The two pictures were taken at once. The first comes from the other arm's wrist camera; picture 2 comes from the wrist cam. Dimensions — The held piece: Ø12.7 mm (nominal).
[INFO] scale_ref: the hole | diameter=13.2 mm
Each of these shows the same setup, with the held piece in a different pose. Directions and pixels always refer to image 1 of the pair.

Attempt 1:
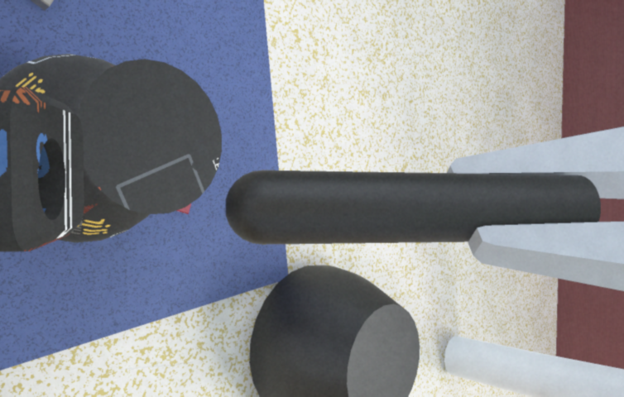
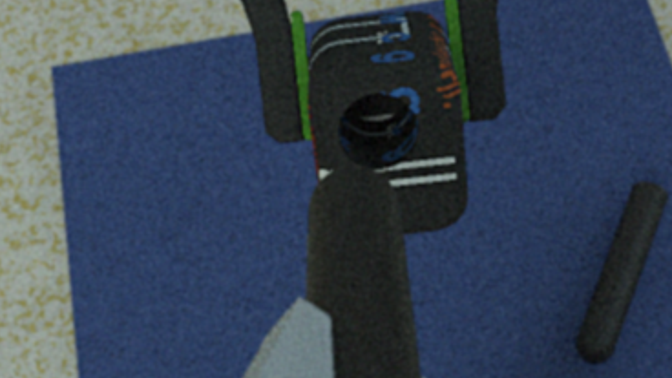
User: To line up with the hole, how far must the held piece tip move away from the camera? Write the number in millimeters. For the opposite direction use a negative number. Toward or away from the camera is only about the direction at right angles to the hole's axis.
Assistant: 2.4
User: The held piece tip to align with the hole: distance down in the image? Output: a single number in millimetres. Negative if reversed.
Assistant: -4.4
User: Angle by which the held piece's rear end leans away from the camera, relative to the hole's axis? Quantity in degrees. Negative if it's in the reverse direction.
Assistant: 0
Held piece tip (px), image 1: (225, 207)
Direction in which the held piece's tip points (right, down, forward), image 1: [-0.98, 0.00, -0.19]
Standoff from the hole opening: 27.4 mm

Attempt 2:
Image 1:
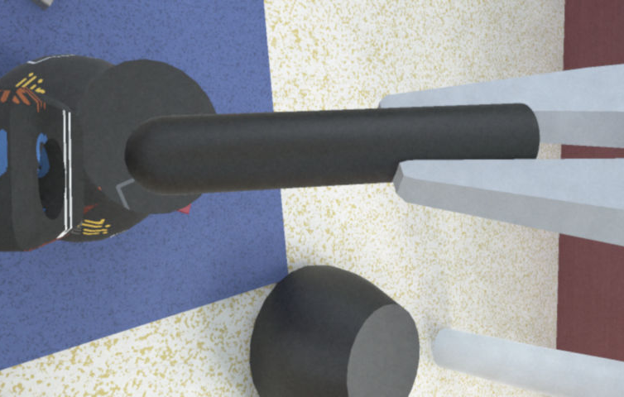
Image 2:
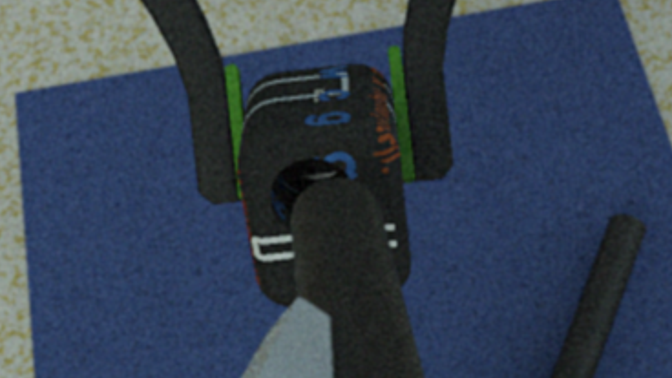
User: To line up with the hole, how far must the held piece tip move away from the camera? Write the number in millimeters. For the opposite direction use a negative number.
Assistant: 4.0
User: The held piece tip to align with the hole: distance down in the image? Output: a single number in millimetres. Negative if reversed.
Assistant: 3.6
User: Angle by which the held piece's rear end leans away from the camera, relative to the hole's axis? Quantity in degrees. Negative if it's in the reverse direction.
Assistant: -3
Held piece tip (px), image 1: (126, 157)
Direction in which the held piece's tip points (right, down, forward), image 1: [-0.99, 0.06, -0.14]
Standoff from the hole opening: 12.0 mm

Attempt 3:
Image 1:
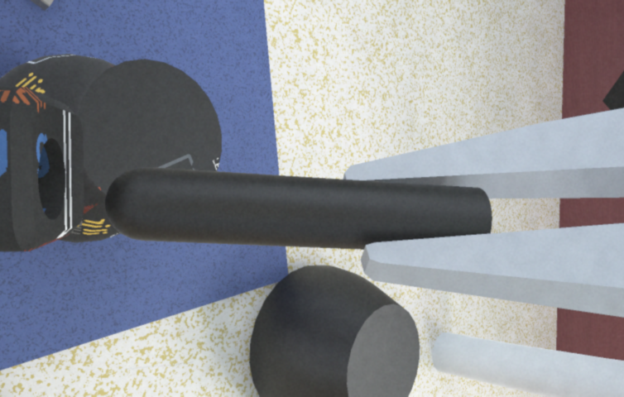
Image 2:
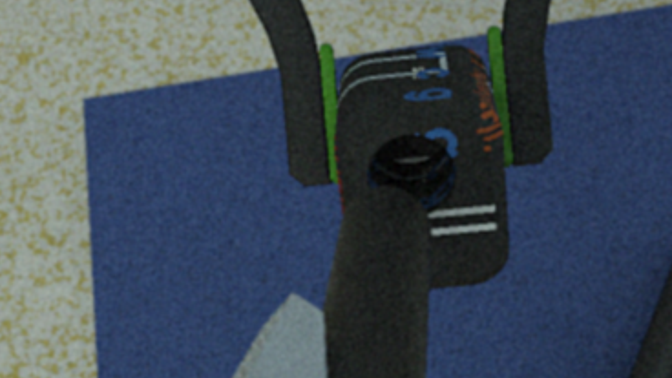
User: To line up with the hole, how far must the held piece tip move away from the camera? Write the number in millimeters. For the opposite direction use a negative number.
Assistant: -2.4
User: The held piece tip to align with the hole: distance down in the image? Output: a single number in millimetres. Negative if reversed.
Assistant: -3.7
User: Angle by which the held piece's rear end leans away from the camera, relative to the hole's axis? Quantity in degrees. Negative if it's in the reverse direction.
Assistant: -2
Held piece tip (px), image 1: (107, 201)
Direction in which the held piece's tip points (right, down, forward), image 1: [-0.99, -0.05, -0.15]
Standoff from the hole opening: 7.7 mm

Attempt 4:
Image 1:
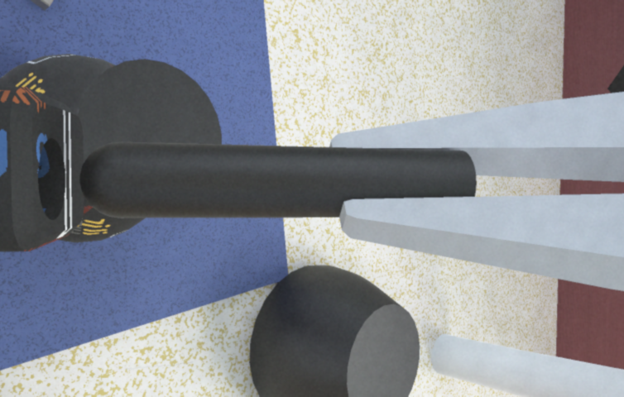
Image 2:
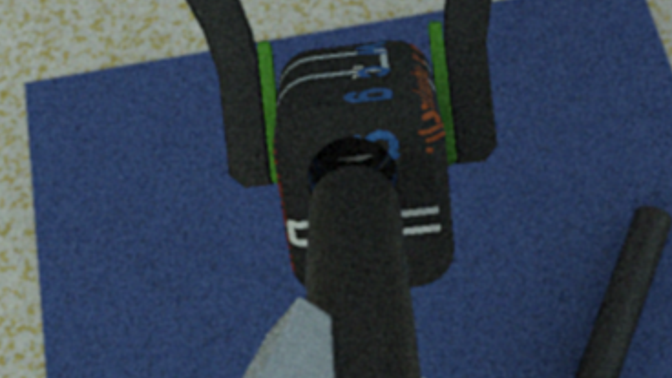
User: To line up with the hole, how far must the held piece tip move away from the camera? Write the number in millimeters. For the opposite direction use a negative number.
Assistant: 0.0
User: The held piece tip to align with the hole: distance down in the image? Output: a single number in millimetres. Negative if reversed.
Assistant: 0.0
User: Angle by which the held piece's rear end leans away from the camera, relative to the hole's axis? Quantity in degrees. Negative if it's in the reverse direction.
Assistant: 0
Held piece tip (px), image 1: (81, 179)
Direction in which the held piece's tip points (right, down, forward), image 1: [-0.98, 0.00, -0.19]
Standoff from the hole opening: 4.3 mm
